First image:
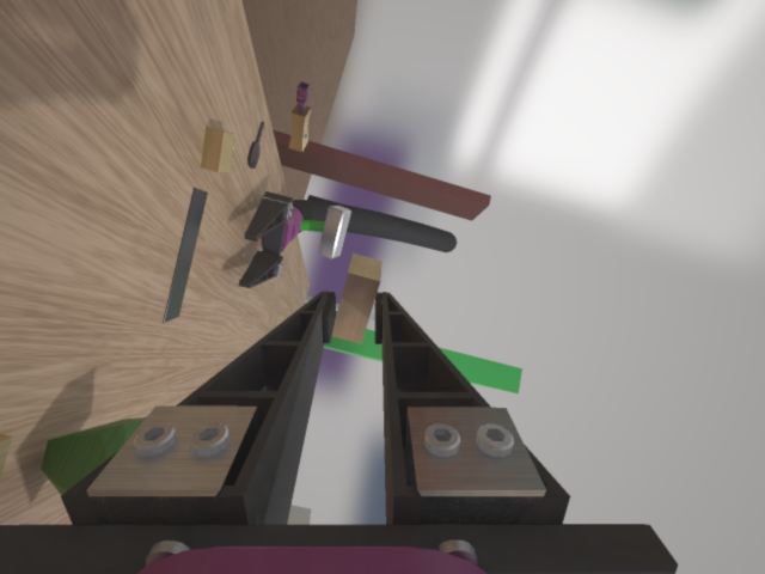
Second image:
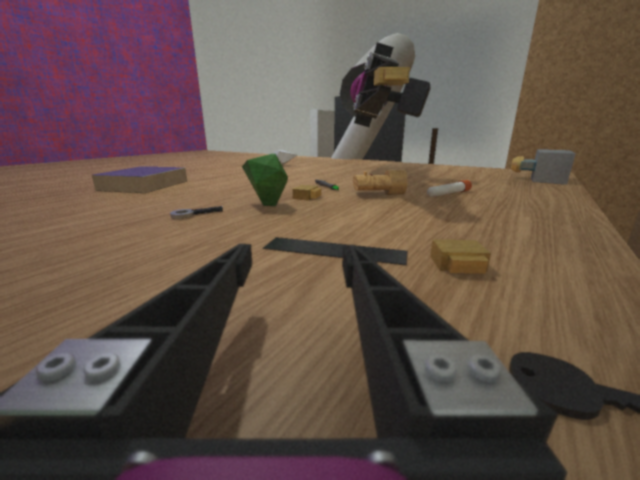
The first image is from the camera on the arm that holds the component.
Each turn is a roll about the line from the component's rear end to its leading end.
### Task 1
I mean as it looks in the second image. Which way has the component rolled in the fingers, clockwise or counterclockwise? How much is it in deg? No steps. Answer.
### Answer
14.9° counterclockwise
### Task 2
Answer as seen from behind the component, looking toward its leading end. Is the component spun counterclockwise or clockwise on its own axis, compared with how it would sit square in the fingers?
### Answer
Clockwise
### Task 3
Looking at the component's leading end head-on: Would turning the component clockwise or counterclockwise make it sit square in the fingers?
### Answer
Clockwise
